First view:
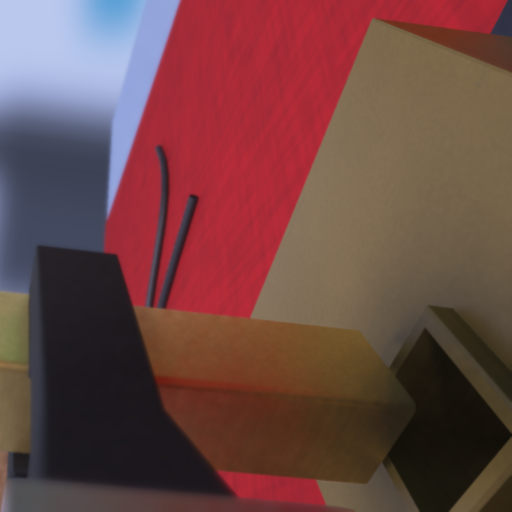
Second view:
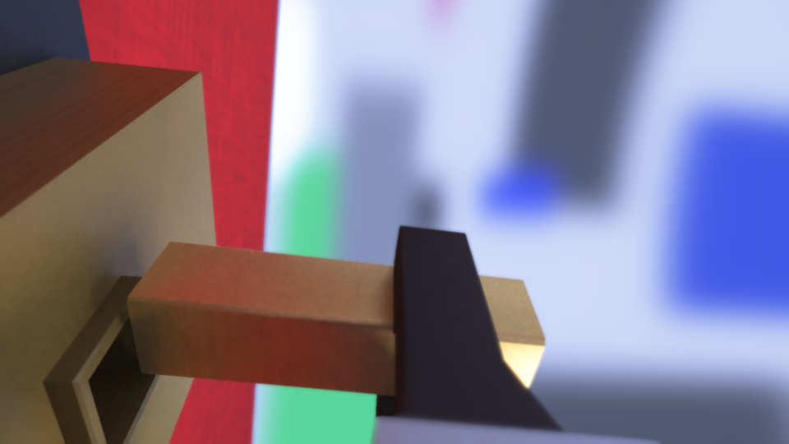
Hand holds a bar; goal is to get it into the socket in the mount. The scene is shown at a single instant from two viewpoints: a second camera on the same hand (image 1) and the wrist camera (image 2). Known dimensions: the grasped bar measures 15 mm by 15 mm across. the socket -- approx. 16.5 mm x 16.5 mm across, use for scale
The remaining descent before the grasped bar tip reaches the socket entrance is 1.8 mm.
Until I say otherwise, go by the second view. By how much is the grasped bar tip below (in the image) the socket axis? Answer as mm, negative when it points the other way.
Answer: -10.4

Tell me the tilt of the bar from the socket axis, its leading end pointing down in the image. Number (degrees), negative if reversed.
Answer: -3

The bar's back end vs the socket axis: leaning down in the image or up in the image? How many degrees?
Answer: Down, 3 degrees

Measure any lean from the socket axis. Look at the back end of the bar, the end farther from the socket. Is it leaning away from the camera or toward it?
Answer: Toward it

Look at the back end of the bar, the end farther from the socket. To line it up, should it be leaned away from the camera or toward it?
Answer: Away

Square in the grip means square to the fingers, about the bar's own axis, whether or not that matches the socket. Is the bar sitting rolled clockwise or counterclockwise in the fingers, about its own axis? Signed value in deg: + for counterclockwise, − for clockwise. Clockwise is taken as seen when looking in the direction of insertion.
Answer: 0

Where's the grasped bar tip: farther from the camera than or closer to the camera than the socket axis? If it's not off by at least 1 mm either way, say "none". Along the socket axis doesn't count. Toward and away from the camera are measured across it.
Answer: Farther

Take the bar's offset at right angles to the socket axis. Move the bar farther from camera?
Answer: No

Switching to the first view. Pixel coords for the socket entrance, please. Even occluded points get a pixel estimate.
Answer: [428, 425]

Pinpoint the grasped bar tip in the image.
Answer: [360, 404]

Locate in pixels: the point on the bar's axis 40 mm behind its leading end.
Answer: [70, 375]

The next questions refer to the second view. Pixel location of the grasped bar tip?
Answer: [157, 304]

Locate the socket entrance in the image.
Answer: [128, 376]

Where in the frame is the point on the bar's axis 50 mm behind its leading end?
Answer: [474, 336]

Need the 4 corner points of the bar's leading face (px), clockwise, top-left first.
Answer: [172, 238], [181, 309], [141, 376], [125, 298]

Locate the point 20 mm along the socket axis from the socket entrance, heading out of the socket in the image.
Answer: [269, 379]

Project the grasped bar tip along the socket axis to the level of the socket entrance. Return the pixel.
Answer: [145, 304]

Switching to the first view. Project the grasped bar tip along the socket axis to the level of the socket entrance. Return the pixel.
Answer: [373, 406]

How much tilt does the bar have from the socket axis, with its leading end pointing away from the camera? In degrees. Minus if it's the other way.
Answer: 3

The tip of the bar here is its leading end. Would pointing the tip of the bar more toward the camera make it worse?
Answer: No
